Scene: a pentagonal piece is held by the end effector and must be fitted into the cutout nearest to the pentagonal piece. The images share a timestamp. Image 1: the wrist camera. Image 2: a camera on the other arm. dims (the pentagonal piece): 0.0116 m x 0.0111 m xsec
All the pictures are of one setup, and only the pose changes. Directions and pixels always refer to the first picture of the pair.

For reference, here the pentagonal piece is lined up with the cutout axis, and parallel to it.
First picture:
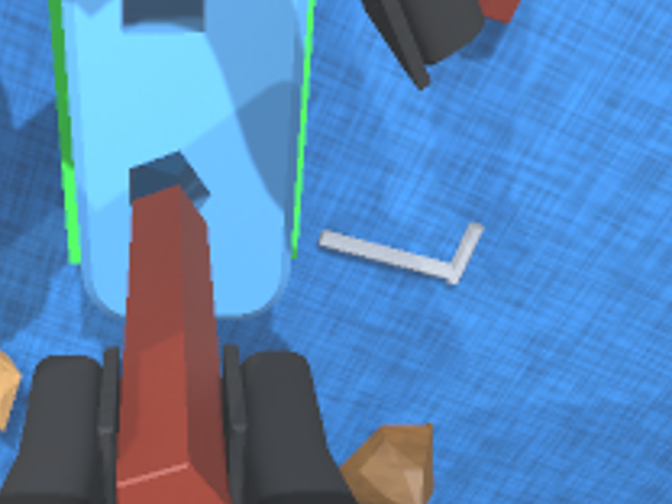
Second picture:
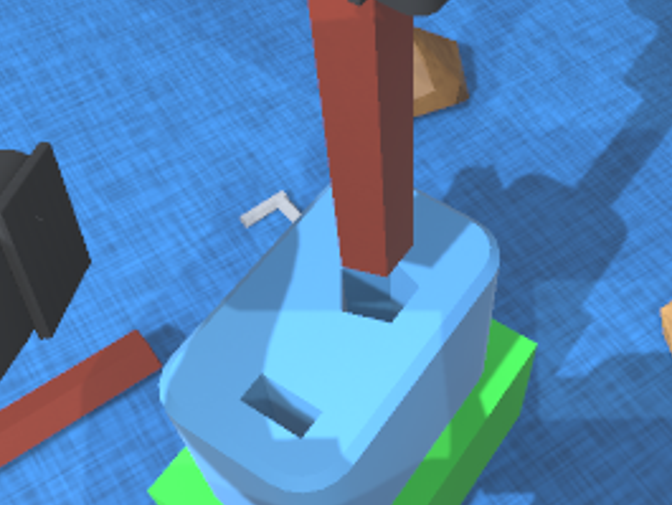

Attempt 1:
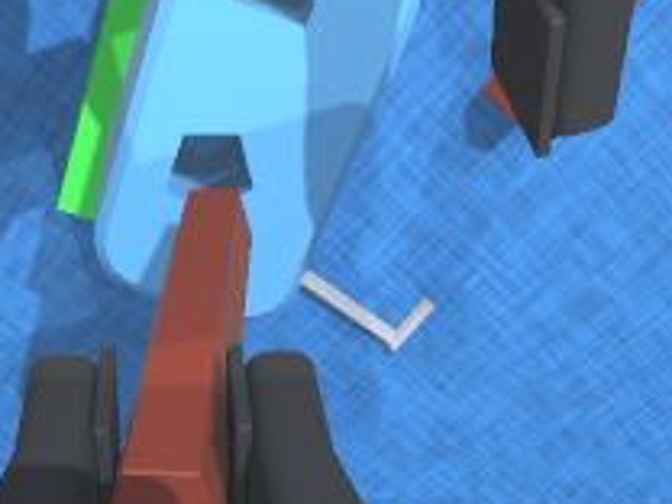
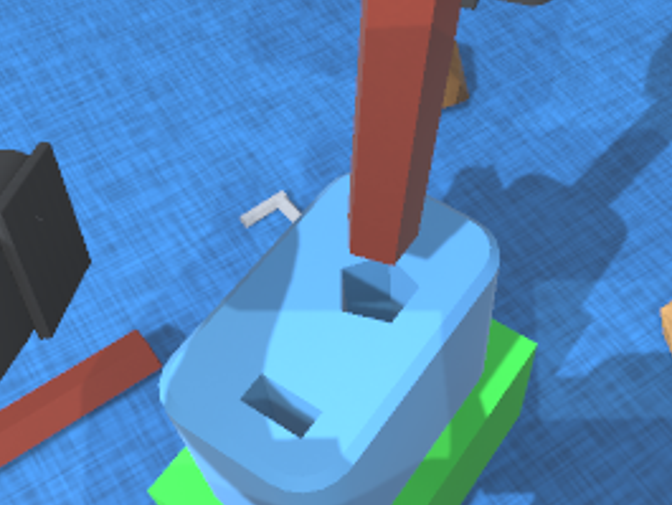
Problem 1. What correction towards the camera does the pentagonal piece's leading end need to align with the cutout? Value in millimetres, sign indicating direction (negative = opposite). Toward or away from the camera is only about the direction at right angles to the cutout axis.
4.0
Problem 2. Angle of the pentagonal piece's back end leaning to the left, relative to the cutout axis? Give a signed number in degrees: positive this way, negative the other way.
6
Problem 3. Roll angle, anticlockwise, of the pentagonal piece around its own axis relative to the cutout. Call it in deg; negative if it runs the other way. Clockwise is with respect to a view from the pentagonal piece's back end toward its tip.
2
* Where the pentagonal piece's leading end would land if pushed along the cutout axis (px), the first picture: (211, 199)
